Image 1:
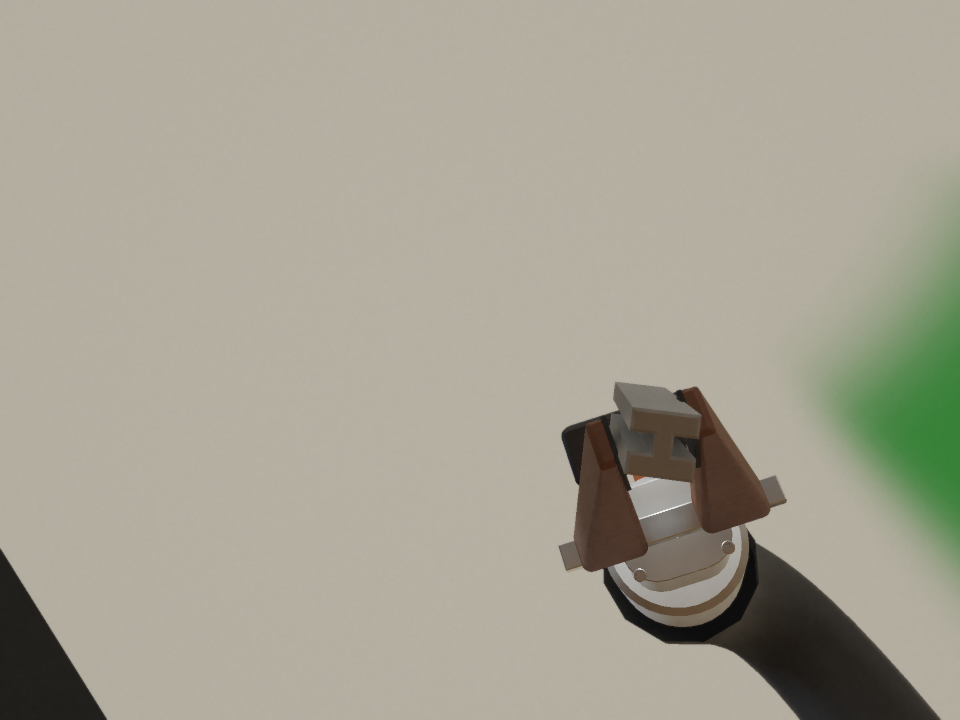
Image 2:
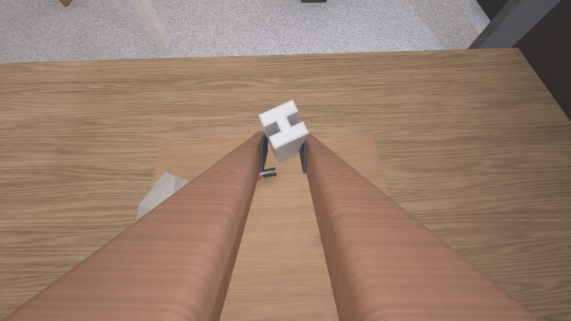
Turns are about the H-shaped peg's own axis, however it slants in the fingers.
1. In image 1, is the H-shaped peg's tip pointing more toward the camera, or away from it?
toward
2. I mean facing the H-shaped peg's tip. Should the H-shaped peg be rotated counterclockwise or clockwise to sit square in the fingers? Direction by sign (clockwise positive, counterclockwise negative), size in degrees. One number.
-26
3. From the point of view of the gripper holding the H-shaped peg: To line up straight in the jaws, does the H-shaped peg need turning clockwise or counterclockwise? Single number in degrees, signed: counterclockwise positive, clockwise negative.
-26
